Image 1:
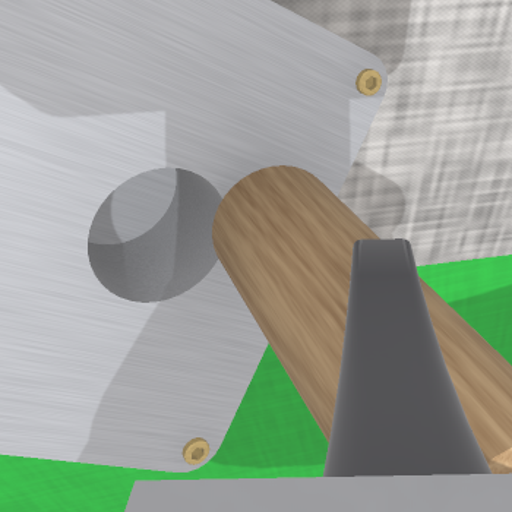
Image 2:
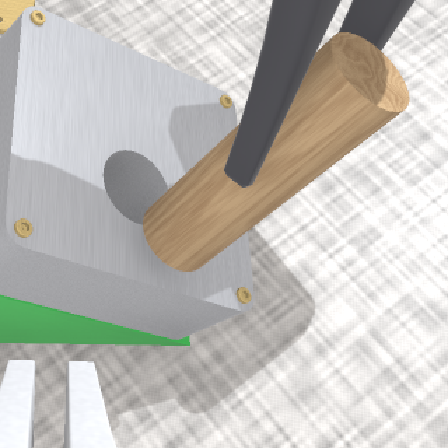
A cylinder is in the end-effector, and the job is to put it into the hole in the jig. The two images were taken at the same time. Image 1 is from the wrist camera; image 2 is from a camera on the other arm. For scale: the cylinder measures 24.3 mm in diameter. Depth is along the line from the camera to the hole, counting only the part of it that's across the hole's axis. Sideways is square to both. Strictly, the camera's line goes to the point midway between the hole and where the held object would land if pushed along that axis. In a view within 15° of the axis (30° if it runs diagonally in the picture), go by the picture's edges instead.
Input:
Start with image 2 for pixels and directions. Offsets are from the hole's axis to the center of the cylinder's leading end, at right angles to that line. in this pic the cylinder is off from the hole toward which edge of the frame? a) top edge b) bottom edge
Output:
b

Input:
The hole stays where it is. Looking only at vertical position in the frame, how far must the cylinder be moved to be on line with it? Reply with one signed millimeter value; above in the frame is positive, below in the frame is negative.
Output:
+20 mm

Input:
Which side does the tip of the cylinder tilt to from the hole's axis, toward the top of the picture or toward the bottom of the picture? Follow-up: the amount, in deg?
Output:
down, 8°

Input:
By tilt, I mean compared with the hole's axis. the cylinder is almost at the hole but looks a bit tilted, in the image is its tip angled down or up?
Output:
its tip is angled down.
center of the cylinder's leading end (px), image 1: (274, 225)
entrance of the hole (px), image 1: (160, 236)
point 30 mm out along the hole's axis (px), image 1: (224, 307)
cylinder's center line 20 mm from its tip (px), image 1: (311, 271)
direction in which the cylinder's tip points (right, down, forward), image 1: [-0.41, -0.30, 0.86]
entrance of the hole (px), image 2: (137, 186)
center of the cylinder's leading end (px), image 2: (175, 236)
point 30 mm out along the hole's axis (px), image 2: (197, 145)
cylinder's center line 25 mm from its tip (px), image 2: (224, 195)
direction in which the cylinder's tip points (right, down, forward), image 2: [-0.48, 0.55, 0.69]
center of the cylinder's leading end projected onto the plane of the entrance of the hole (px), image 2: (162, 243)
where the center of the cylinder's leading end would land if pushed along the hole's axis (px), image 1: (260, 213)

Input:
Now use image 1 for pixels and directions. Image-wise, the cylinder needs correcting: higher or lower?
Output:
Lower

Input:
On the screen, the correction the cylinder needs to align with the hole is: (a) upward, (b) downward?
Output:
(b) downward

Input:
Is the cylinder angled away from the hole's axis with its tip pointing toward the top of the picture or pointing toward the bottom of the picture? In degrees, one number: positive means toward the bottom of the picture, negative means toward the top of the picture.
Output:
-6

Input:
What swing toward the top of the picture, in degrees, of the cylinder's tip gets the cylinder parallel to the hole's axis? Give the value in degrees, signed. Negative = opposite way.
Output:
-6
